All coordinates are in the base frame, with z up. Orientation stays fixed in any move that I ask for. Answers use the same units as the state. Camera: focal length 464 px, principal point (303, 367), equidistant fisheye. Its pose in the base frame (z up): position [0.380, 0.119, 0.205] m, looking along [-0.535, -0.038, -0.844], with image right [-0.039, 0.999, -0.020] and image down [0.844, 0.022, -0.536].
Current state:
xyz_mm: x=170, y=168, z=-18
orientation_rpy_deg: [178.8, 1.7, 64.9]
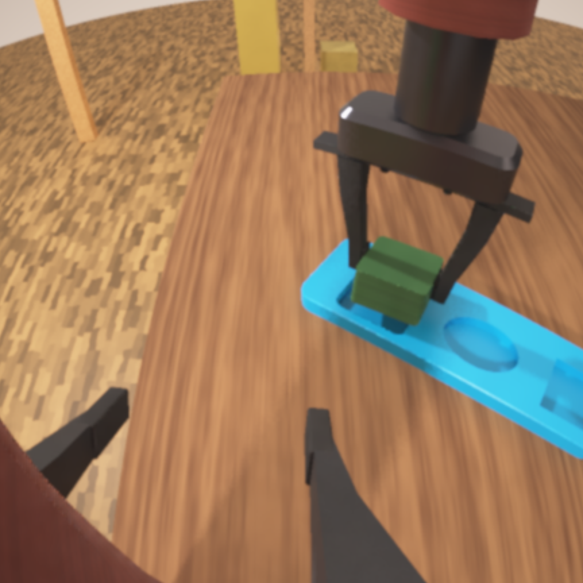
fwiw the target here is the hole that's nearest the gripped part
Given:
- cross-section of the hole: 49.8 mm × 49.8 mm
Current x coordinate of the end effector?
170
